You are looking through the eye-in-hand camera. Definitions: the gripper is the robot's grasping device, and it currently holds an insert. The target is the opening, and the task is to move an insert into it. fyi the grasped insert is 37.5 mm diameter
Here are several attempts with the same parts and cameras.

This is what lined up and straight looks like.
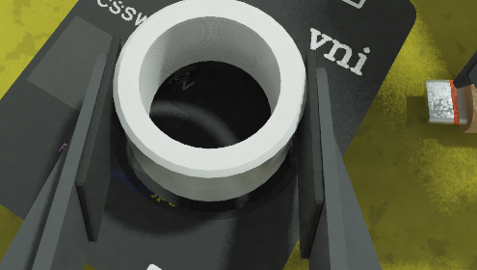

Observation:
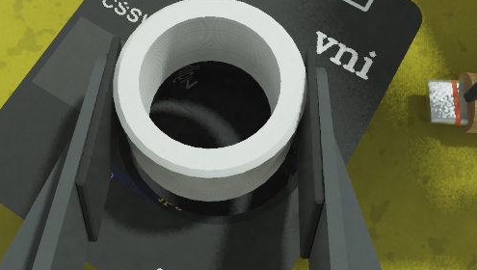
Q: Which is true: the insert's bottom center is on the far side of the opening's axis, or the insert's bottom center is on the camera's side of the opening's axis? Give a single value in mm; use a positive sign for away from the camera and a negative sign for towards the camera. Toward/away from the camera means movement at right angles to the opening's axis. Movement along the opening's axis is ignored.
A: 1

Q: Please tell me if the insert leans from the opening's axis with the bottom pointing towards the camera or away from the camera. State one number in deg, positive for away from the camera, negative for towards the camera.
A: -2.0

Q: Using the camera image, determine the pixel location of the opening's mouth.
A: [216, 121]

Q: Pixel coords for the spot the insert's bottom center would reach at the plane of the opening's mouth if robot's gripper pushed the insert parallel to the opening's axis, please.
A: [210, 117]

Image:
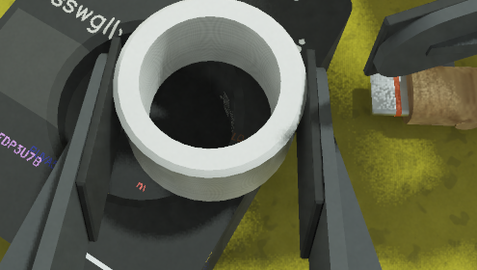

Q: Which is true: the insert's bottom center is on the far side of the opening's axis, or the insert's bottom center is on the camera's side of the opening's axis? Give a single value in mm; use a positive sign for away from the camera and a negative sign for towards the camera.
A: -5

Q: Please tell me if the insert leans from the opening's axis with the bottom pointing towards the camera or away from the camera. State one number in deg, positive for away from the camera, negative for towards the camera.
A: 0.0

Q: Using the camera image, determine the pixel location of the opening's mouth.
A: [145, 107]

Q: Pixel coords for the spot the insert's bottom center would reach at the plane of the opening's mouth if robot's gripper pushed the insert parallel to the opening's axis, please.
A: [210, 119]

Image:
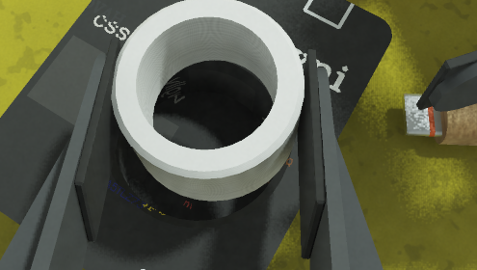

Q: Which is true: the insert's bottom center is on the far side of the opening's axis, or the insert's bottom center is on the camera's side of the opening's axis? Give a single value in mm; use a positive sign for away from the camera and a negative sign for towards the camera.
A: 0

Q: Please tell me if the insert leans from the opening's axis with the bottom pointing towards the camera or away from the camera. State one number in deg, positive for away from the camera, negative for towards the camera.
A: 0.5

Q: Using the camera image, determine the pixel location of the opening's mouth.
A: [198, 131]

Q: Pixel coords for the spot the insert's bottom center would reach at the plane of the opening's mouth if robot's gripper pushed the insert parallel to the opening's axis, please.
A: [213, 131]

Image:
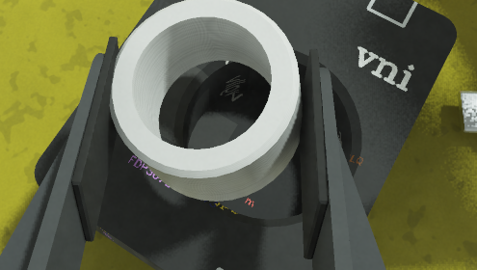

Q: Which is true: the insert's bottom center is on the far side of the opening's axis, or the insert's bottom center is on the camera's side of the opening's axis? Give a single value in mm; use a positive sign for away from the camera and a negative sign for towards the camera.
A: -2

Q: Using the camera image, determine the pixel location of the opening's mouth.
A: [267, 130]

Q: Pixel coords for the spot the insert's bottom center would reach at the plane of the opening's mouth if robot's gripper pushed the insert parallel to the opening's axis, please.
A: [217, 132]

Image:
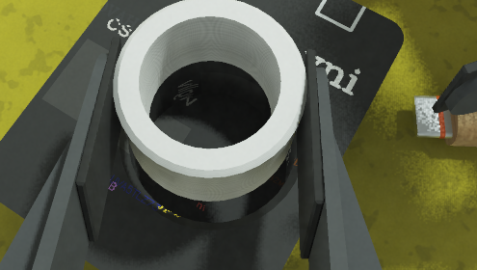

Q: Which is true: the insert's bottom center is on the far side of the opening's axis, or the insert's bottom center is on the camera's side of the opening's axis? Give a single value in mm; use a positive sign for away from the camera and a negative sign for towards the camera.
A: 0

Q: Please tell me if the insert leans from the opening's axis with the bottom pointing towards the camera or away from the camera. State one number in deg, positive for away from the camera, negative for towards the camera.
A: -0.1

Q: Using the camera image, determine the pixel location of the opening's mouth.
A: [212, 134]

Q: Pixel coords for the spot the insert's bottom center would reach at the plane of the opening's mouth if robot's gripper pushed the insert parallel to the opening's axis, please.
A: [210, 134]
